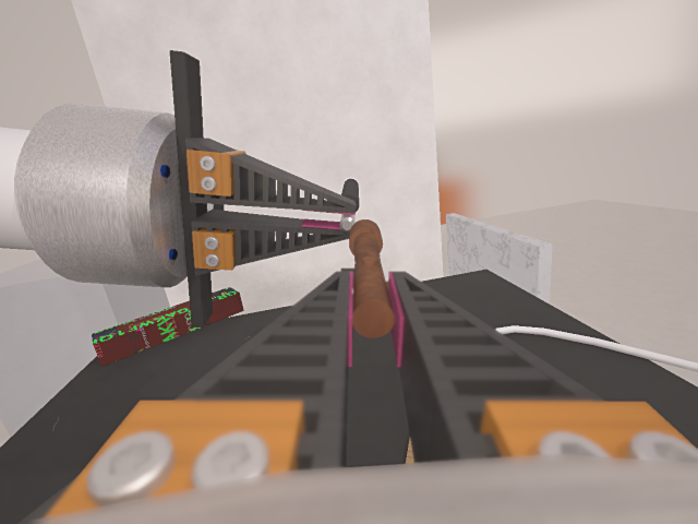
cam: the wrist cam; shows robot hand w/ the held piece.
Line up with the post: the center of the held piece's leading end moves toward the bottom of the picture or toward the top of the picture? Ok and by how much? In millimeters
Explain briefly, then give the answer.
Leading end at x=365, y=234, post at x=347, y=225
Gap along the axis ≈ 7.1 mm
Pushed straight on, it lands at x=364, y=229
Its miss has a component of 4.5 px toward the bottom of the picture
Scale that way ≈ 2.19 px/mm
Offset = 4.5 / 2.19 = 2.1 mm
Answer: 2.1 mm up

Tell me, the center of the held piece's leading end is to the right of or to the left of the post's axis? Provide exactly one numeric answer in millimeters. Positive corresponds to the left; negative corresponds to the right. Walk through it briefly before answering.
Leading end at x=365, y=234, post at x=347, y=225
Gap along the axis ≈ 7.1 mm
Pushed straight on, it lands at x=364, y=229
Its miss has a component of 17.2 px to the right
Scale that way ≈ 2.26 px/mm
Offset = 17.2 / 2.26 = 7.6 mm
Answer: -7.6

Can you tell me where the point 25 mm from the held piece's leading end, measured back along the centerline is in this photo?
x=366, y=253

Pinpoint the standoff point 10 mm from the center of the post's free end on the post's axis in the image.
x=346, y=231

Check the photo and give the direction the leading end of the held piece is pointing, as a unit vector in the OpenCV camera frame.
[-0.01, -0.35, 0.94]

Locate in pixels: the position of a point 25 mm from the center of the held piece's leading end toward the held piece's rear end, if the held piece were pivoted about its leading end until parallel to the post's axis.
x=366, y=253

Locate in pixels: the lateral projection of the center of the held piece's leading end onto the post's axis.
x=346, y=229
